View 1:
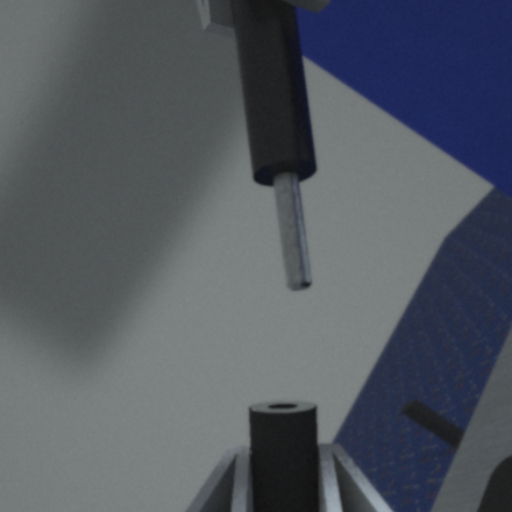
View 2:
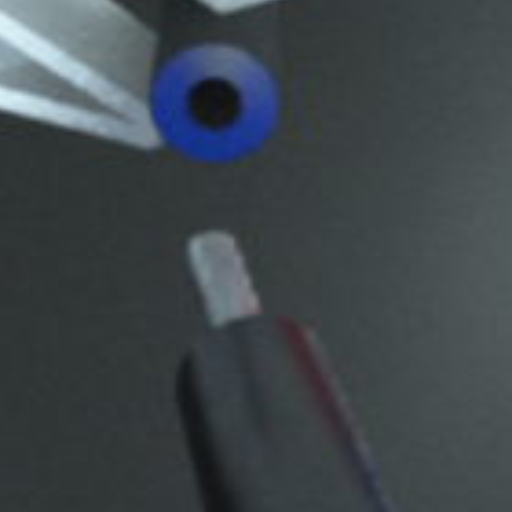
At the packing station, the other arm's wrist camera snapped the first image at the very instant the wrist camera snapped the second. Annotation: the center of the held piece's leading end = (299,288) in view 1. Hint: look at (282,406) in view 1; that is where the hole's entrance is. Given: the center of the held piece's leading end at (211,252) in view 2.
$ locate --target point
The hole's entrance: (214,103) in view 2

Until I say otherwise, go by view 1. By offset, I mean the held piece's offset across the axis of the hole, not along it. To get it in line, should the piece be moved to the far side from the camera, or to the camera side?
To the camera side, 1.9 mm.
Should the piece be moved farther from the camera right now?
No
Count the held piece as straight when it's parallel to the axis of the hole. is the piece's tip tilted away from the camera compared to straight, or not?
no
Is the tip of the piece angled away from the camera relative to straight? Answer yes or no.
no
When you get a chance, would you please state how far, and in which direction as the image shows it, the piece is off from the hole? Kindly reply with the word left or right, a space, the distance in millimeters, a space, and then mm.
right 3.2 mm
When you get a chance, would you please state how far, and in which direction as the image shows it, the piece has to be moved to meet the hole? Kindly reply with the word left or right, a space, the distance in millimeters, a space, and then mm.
left 3.2 mm
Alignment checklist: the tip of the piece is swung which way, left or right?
right
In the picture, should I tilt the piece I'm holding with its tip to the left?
Yes
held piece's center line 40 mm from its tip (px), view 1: (266,34)
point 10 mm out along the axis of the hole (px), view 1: (280,342)
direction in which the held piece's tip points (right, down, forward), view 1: [0.13, 0.99, -0.01]
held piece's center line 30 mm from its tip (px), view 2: (290,494)
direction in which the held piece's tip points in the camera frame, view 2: [-0.19, -0.46, 0.87]
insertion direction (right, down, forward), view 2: [-0.02, -0.48, 0.88]
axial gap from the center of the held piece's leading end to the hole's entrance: 18.0 mm
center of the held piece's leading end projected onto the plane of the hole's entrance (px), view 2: (216,146)
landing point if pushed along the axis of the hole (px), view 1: (303,403)
